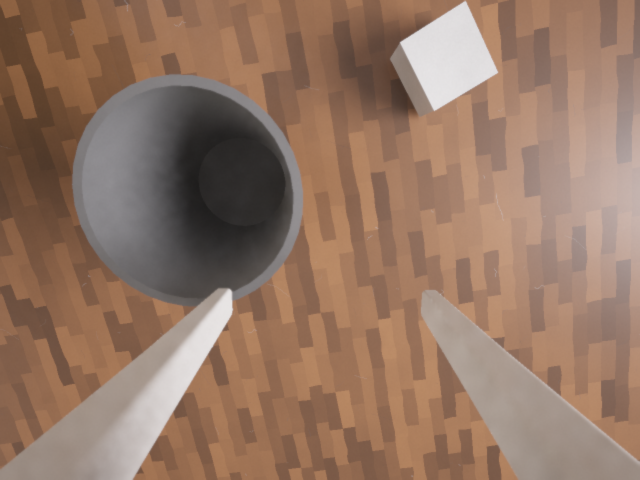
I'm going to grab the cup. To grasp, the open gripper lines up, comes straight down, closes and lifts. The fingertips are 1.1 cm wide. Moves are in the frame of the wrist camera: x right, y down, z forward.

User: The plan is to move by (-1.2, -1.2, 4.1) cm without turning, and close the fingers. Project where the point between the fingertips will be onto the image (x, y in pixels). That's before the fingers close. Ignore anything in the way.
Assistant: (300, 263)

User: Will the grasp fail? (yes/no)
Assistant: yes

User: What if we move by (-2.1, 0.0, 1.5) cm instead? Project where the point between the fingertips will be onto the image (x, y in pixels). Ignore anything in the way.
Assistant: (276, 295)

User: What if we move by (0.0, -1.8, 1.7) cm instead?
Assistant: (325, 252)
